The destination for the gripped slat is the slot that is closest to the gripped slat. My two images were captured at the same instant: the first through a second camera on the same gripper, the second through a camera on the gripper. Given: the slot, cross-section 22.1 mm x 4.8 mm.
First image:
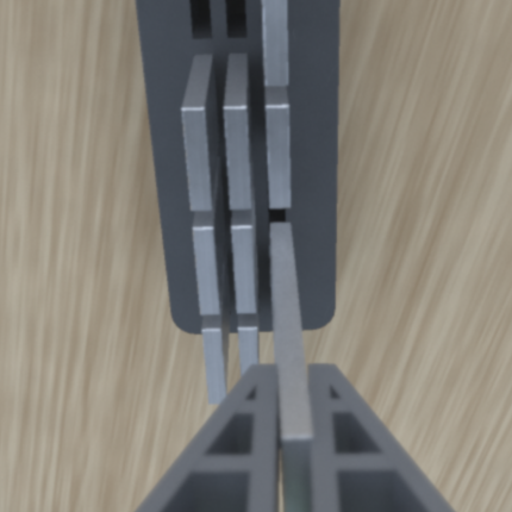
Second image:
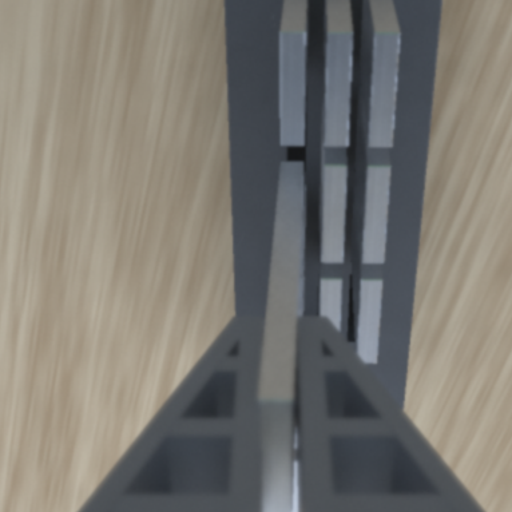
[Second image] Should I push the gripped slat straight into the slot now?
Yes. It's lined up and straight, so guide it straight in.
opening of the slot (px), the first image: (276, 194)
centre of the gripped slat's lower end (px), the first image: (281, 266)
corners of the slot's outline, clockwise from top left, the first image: (266, 155), (284, 154), (286, 232), (268, 232)
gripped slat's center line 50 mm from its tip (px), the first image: (291, 399)
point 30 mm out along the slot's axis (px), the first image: (279, 243)
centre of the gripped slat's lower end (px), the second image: (292, 211)
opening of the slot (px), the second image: (296, 129)
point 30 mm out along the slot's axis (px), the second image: (293, 184)
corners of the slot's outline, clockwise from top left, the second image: (286, 84), (307, 84), (306, 171), (286, 171)
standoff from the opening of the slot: 42.4 mm
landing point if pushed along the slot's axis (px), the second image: (296, 129)
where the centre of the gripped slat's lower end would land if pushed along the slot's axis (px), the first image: (276, 194)
